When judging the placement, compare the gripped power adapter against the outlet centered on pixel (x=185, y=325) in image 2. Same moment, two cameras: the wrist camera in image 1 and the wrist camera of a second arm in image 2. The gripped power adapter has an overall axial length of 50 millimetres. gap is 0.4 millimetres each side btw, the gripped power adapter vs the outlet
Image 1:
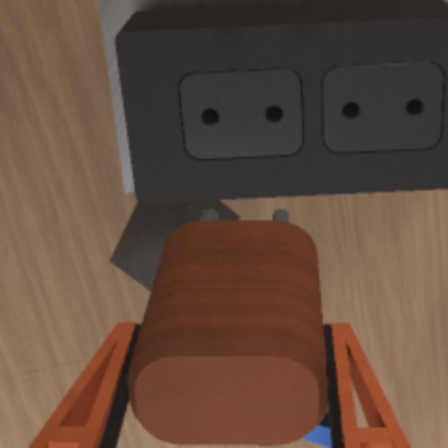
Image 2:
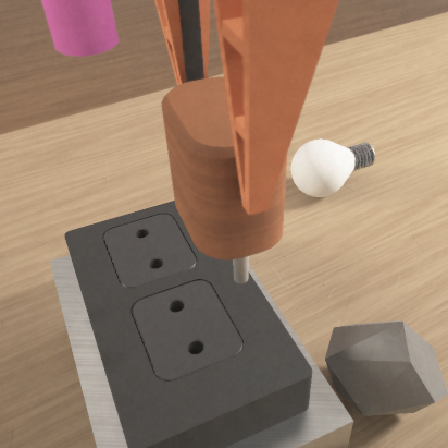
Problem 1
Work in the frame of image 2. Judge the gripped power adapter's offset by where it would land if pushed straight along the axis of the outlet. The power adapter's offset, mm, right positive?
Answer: 16.5 mm
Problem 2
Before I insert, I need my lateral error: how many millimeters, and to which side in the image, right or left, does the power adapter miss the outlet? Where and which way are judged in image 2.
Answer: 16.5 mm, right
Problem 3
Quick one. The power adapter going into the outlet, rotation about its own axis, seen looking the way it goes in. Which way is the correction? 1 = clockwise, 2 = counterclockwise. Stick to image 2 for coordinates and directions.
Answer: 2
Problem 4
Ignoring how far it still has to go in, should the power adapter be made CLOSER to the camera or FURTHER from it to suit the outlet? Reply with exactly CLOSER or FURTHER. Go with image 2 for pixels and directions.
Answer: CLOSER
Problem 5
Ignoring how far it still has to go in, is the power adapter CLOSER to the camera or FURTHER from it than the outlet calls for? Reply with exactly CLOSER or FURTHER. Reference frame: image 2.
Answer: FURTHER
